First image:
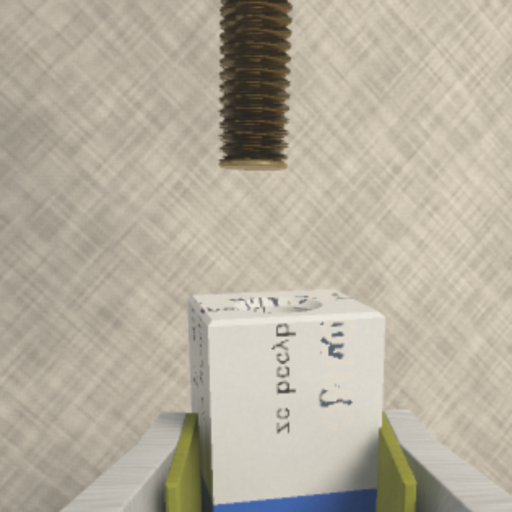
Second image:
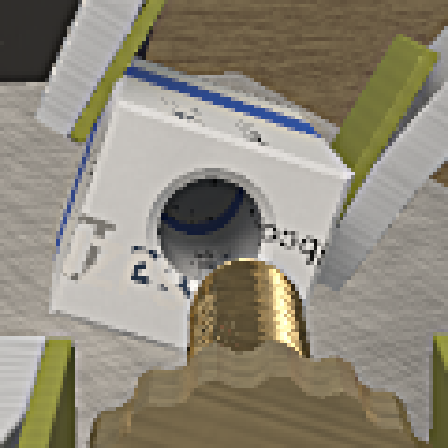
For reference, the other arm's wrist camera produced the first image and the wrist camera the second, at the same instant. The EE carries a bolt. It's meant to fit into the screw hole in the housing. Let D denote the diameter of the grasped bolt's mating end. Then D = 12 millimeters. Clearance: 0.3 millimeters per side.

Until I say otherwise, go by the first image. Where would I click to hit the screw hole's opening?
(278, 304)

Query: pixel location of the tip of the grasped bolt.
(253, 168)

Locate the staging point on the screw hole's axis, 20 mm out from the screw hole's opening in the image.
(277, 184)

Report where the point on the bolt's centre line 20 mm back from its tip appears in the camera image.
(255, 39)

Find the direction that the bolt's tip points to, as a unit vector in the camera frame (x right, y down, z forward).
[-0.02, 0.98, 0.20]

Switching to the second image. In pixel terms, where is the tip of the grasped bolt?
(246, 311)

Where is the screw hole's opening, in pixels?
(211, 232)

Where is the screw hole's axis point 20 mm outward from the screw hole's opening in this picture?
(223, 269)

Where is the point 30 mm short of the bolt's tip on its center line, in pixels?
(250, 407)

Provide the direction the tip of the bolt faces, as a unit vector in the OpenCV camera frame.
[0.00, -0.25, 0.97]

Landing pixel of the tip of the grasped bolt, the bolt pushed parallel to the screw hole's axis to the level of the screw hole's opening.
(230, 266)

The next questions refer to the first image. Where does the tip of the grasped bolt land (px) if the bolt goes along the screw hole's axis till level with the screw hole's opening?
(255, 302)

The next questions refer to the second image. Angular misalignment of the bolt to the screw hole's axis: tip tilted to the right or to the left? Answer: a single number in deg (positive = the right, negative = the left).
4

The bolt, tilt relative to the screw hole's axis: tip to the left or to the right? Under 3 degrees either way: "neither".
Right

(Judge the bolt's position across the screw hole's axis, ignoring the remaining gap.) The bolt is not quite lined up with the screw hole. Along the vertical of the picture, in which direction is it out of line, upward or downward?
Downward

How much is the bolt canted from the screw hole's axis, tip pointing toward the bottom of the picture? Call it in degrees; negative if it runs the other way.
-3

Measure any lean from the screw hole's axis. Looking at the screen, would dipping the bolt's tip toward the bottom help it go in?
Yes
